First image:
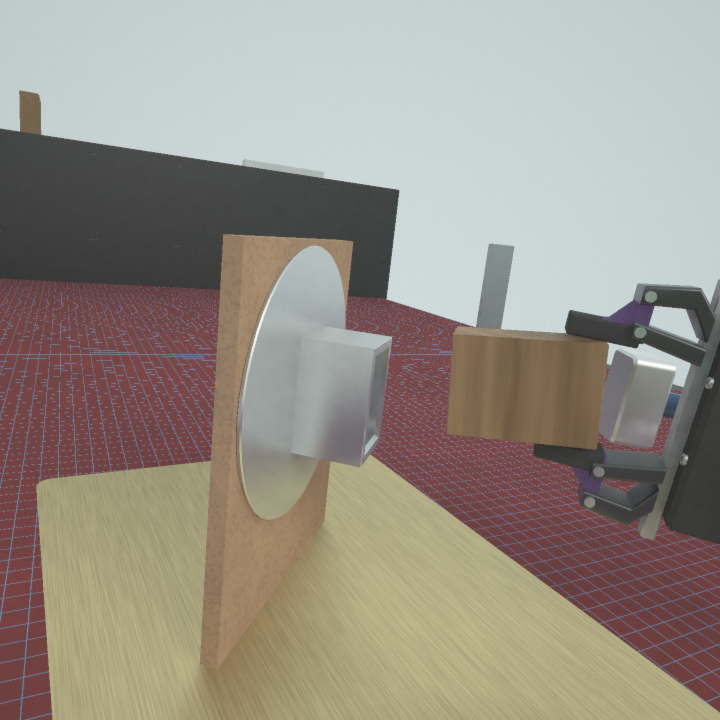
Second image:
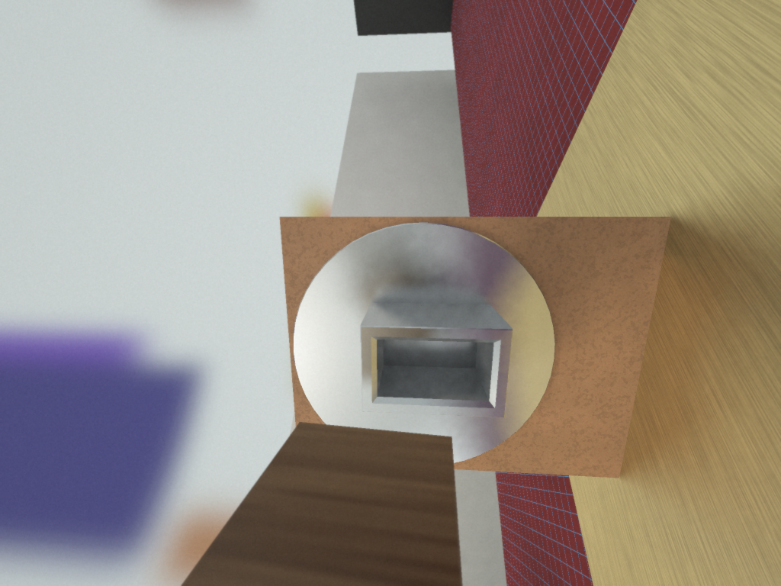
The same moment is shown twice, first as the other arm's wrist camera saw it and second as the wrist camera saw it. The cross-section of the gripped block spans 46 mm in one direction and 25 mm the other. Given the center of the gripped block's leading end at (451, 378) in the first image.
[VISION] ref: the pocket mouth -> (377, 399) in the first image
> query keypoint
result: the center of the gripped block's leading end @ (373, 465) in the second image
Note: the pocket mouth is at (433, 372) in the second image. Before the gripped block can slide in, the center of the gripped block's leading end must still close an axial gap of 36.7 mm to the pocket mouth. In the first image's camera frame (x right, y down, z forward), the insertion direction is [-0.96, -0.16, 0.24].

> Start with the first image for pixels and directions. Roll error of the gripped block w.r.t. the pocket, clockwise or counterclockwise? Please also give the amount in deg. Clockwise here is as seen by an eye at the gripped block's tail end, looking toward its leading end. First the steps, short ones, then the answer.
Across its leading end, its midline runs from (448, 425) to (455, 329)
Matched to the pocket, that would run from (448, 425) to (455, 329)
So it's rolled about 0°
Final answer: 0 deg

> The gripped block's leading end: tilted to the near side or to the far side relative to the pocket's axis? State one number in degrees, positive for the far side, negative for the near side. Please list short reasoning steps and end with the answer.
If it were straight, the gripped block would be seen about 85° from end-on
It's seen about 86° from end-on
Its tail end leans 86 - 85 = 1° to the far side, so its leading end points to the near side
Final answer: -1

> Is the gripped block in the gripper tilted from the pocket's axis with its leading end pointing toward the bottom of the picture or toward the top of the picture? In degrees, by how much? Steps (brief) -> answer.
Leading end at (451, 378)
50 mm back along its center line: (564, 388)
If it were straight, that would be at (563, 397)
The difference has a component of 9.4 px toward the top of the picture
At about 2.24 px/mm, that's 9.4 / 2.24 = 4.2 mm
Its tail end leans asin(4.2 / 50) = 5° that way, so its leading end points toward the bottom of the picture
Final answer: down, 5 deg

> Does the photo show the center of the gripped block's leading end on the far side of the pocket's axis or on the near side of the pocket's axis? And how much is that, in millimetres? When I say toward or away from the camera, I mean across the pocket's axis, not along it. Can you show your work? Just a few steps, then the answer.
The first image: leading end at (451, 378), pocket at (377, 399)
The second image: leading end at (373, 465), pocket at (433, 372)
Let g be the gap along the axis, d the offset away from the first image's camera, and s the offset downward in the first image
s ≈ -16.4 mm
In the first image it looks 32.5 mm out along the axis: 0.98 g + 0.2 d + 0.01 s = 32.5
In the second image it looks 25.0 mm out along the axis: 0.46 g - 0.81 d + 0.36 s = 25.0
Solving: g = 36.8 mm, d = -17.2 mm
Final answer: near side, 17.2 mm
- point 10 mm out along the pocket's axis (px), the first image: (396, 403)
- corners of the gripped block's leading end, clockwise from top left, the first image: (457, 326), (450, 418), (446, 433), (453, 333)
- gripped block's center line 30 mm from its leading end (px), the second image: (345, 567)
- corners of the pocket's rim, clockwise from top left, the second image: (376, 341), (495, 344), (490, 403), (376, 399)
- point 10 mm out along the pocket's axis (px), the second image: (435, 385)
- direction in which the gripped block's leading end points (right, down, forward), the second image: [0.15, -0.19, 0.97]
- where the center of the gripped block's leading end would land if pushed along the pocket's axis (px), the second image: (384, 398)
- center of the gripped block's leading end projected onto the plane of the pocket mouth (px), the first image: (376, 365)
